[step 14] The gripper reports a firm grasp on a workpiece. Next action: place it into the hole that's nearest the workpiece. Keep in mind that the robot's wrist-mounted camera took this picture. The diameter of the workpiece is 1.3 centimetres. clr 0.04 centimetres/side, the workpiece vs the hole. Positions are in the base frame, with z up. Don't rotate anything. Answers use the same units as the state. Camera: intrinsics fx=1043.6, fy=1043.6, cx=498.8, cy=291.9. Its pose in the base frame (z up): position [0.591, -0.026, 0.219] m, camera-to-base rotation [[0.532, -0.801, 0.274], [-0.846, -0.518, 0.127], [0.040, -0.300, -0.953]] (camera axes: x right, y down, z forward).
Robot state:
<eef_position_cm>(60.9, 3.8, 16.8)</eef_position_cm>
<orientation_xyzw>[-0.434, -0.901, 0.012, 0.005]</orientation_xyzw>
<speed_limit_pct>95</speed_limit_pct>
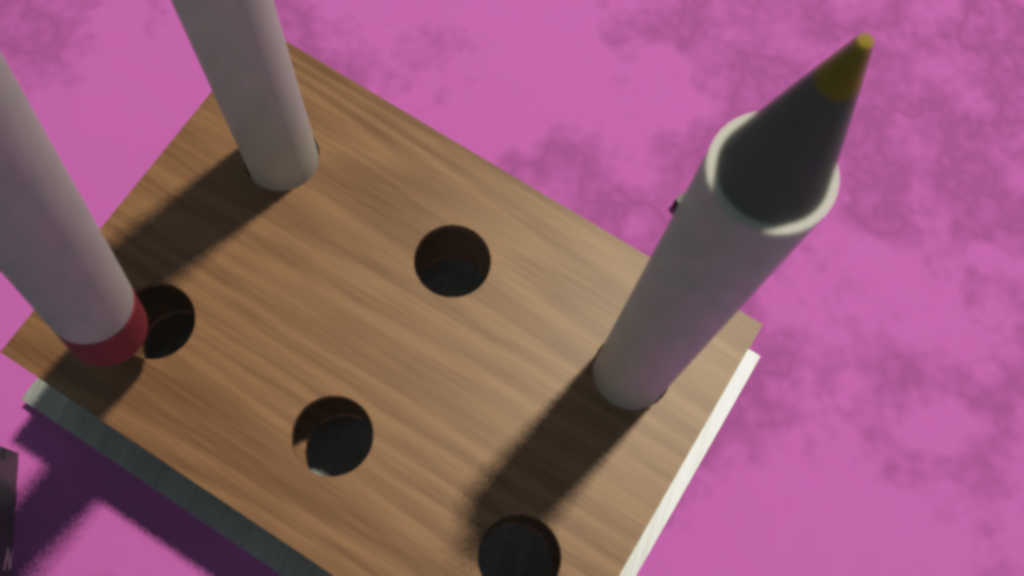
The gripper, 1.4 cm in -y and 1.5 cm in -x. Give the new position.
(59.4, 2.4, 16.8)
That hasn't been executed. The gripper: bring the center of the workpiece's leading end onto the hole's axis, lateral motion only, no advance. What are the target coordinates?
(61.5, 3.6, 16.8)
